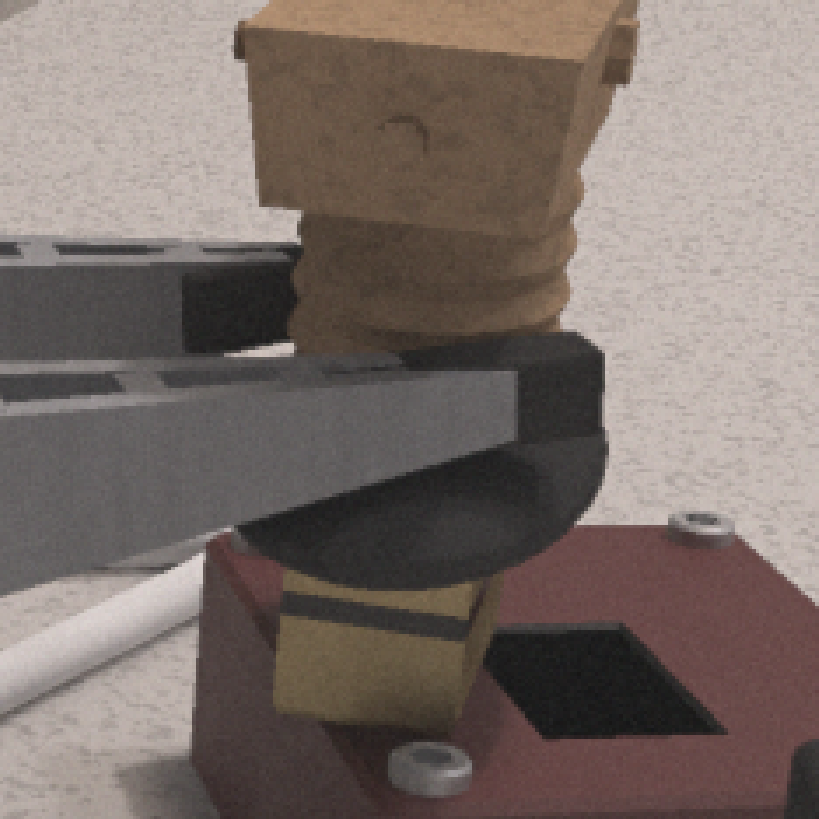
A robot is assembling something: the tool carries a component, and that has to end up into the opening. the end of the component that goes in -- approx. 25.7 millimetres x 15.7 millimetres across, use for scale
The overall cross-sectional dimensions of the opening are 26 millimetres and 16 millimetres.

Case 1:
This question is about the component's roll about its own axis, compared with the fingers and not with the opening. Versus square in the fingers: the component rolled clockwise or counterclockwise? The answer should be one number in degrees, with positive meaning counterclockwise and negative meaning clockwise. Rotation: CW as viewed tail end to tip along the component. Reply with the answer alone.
-27
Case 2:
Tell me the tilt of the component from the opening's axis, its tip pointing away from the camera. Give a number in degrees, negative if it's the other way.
2
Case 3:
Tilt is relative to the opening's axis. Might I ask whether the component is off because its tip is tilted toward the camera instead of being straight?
No
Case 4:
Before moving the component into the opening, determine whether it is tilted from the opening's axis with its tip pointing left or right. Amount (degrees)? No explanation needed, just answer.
1° left
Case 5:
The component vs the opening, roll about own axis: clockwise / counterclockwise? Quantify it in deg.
26° clockwise
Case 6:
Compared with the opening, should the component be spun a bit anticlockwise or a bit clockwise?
anticlockwise
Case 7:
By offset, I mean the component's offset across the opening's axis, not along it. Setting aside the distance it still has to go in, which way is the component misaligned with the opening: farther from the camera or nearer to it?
Nearer
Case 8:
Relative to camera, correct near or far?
Far
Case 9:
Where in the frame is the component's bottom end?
(388, 671)
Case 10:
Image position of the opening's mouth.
(585, 677)
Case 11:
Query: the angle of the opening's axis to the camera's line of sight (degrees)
69
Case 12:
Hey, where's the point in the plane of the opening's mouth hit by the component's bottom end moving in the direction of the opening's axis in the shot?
(386, 688)
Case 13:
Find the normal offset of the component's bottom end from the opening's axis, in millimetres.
19
